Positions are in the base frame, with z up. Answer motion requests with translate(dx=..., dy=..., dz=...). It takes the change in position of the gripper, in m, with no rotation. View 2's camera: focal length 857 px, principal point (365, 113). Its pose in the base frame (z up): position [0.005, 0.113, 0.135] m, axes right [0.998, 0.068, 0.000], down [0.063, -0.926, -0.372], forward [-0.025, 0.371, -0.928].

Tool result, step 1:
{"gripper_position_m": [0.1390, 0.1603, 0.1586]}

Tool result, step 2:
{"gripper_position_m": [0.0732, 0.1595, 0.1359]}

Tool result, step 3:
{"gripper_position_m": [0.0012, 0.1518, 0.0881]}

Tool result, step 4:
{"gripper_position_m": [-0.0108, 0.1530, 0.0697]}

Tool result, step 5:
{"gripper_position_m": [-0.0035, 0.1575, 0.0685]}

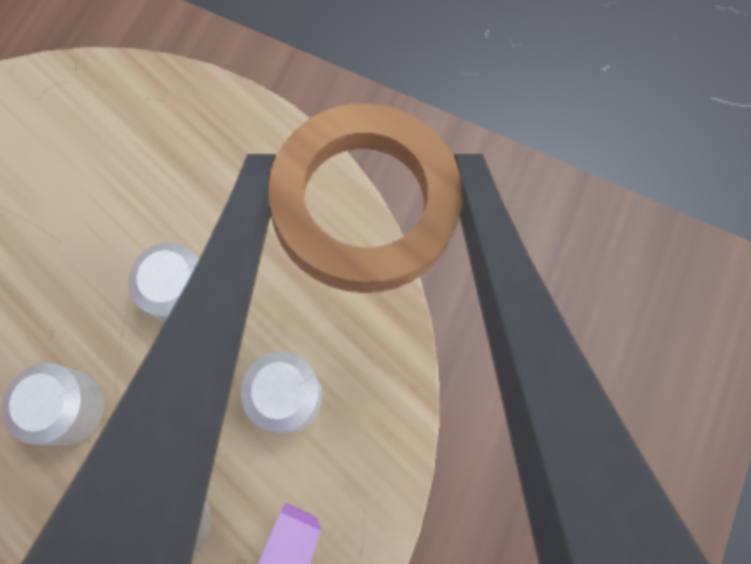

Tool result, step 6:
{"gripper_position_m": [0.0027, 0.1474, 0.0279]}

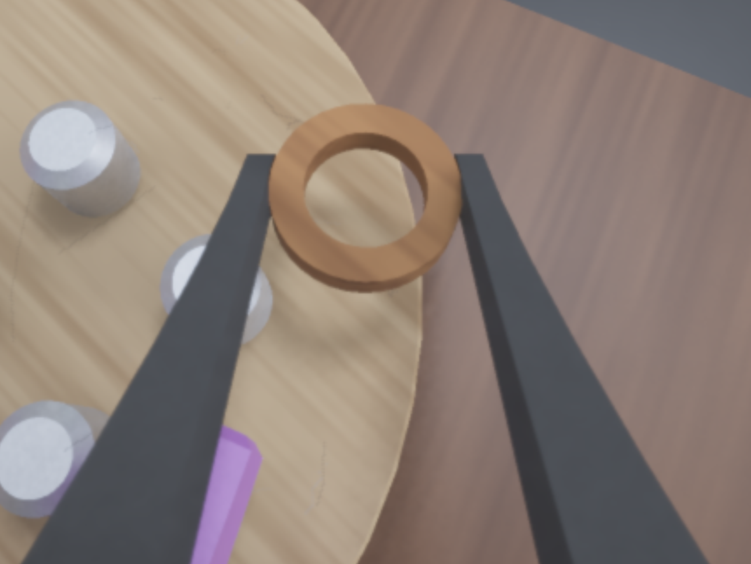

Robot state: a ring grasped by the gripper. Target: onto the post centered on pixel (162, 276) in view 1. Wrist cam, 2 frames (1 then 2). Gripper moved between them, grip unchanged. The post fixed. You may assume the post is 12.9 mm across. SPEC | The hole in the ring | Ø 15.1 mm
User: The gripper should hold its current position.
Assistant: translate(dx=0.0000, dy=0.0000, dz=0.0000)
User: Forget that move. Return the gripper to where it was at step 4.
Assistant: translate(dx=-0.0135, dy=0.0056, dz=0.0418)
